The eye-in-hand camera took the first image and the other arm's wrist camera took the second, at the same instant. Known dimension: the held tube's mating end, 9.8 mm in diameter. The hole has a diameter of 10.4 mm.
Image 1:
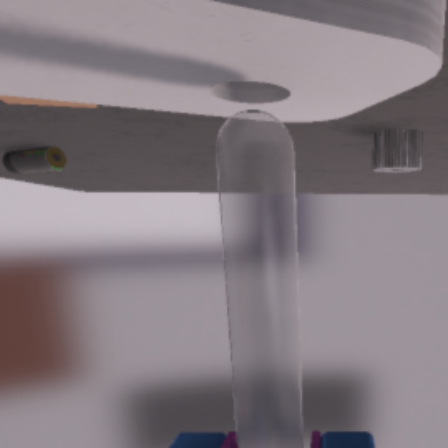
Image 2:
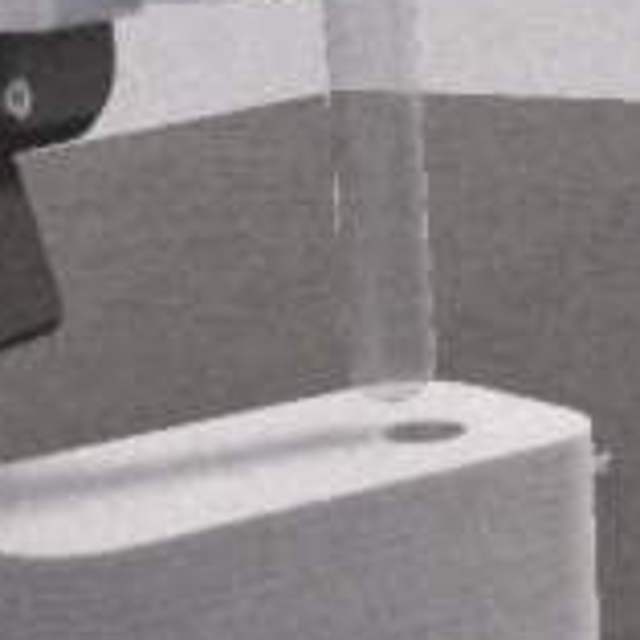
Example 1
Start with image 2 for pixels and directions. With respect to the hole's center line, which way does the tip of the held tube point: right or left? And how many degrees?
Right, 0.2 degrees

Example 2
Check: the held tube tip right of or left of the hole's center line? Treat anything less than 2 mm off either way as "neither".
Left

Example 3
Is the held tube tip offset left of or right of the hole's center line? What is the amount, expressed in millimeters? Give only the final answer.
Left, 3.0 mm

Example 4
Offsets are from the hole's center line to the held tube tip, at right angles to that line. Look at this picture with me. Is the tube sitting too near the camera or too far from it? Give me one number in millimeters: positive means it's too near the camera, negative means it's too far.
-2.5 mm

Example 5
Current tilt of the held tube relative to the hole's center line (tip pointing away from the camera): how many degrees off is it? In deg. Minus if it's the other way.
-1.0
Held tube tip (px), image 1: (253, 111)
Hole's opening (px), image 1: (250, 93)
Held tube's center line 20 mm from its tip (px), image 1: (261, 273)
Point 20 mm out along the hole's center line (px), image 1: (257, 249)
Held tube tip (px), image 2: (392, 401)
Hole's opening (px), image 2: (421, 431)
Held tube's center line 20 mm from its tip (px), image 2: (381, 218)
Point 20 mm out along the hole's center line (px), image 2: (411, 248)
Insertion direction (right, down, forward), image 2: [0.05, 0.93, 0.37]
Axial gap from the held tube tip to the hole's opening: 3.0 mm
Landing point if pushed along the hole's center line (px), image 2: (394, 427)
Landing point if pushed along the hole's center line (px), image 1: (252, 84)

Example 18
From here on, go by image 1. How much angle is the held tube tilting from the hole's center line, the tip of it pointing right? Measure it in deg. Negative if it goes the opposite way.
-0.7
